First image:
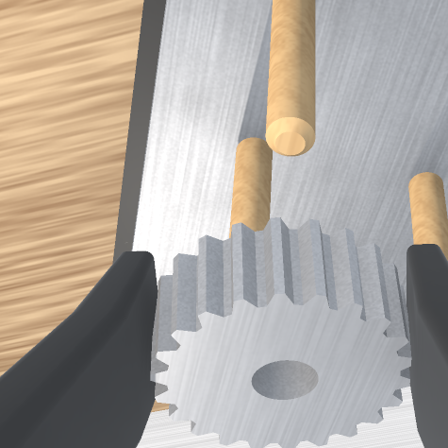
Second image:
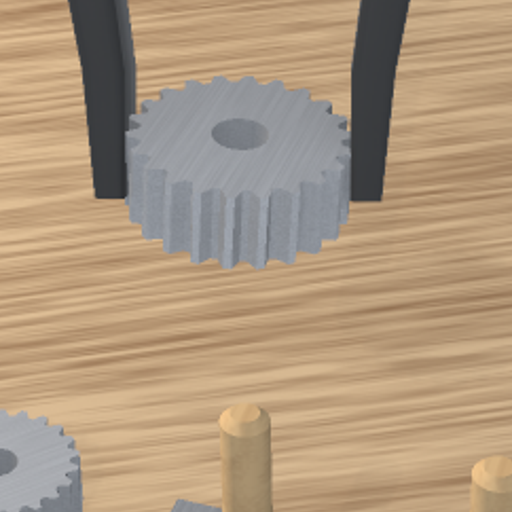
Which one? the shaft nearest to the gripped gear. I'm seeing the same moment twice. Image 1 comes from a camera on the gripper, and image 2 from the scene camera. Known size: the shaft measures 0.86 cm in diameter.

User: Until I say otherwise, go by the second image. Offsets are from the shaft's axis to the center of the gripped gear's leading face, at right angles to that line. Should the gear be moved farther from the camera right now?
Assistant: No
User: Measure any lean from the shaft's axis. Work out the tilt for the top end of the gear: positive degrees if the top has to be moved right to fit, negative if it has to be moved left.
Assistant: -4°
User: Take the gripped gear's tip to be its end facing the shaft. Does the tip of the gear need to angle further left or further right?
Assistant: Further right
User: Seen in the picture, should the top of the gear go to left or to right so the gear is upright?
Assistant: left
